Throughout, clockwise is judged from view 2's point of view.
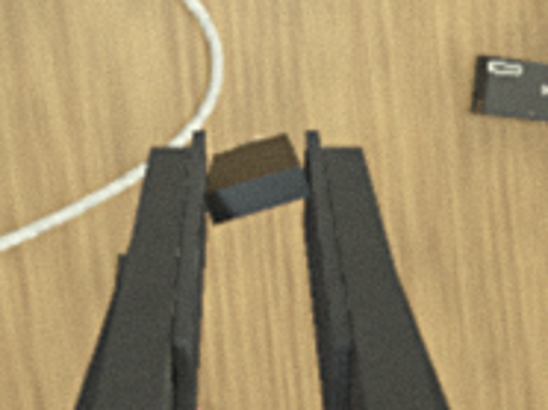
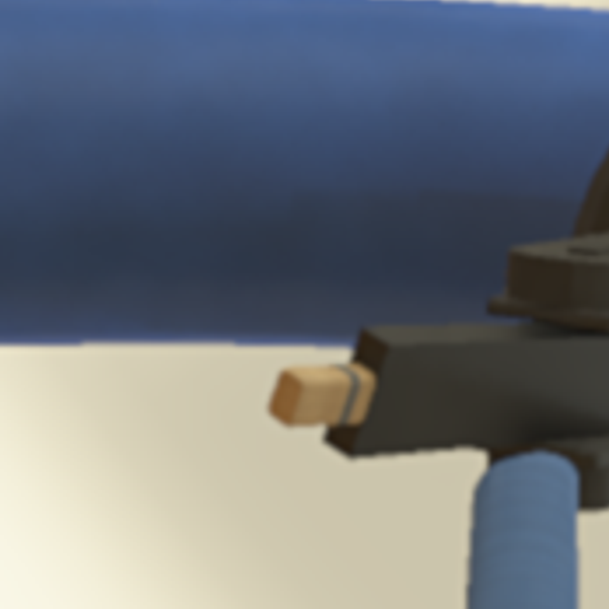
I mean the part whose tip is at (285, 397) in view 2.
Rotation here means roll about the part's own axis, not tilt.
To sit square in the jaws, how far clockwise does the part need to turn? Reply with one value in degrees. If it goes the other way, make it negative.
-17

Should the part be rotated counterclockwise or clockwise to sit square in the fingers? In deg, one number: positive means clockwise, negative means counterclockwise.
-17
